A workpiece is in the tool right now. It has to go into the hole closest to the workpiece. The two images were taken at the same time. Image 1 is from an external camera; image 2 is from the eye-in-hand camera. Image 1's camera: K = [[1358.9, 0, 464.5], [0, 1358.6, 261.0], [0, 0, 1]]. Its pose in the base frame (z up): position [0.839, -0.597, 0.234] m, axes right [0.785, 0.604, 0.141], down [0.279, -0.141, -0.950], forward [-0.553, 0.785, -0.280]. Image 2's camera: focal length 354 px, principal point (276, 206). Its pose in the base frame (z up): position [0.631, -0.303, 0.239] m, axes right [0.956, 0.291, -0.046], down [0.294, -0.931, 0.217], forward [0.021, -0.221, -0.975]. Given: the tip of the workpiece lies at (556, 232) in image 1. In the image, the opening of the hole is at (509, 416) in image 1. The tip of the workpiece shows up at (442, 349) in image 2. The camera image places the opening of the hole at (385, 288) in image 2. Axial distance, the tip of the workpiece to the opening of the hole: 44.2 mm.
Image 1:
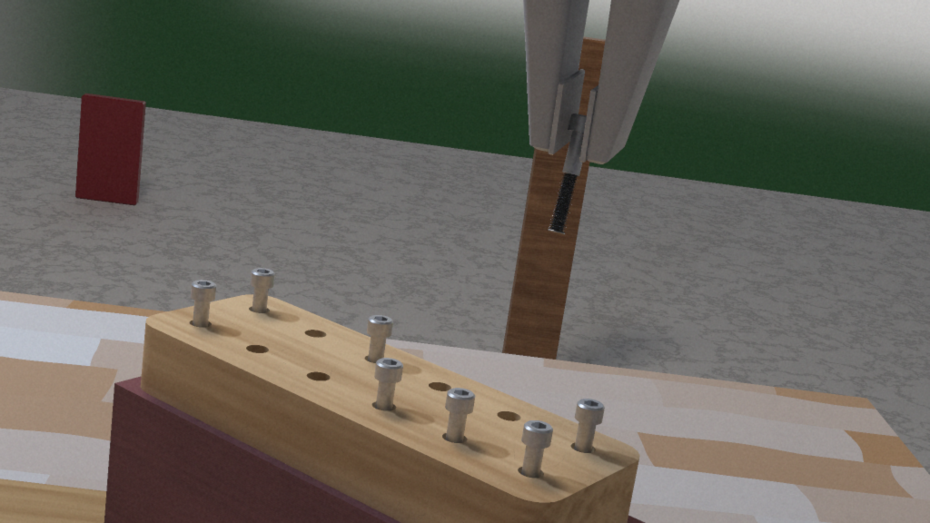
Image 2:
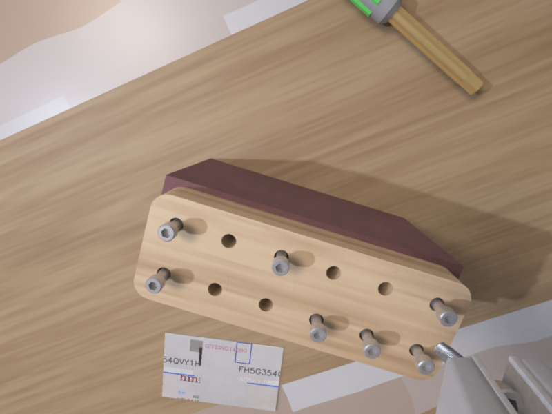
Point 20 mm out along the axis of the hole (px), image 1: (522, 335)
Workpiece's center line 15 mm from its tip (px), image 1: (572, 167)
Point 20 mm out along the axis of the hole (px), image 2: (401, 316)
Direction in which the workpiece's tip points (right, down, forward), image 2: [0.02, 0.02, 1.00]
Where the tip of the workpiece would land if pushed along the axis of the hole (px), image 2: (393, 277)
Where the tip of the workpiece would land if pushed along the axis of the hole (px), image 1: (526, 412)

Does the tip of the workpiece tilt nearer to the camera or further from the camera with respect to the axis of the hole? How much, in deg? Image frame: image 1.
Nearer, 13 deg

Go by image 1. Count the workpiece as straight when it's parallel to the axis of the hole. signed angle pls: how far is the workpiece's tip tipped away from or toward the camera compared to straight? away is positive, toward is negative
-13°

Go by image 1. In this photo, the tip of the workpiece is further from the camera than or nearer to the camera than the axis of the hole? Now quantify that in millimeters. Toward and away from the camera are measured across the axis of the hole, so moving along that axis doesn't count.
Further, 4 mm

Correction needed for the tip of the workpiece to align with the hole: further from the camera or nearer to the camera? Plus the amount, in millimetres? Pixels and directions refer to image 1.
Nearer, 4 mm

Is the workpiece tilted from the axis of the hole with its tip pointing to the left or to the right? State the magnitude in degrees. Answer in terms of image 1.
Left, 5 deg

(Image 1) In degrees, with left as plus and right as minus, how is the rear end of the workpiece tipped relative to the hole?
-5°

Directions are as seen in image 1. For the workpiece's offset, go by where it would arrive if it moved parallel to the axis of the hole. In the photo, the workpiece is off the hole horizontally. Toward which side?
The right side

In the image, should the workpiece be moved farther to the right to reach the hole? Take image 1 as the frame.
No
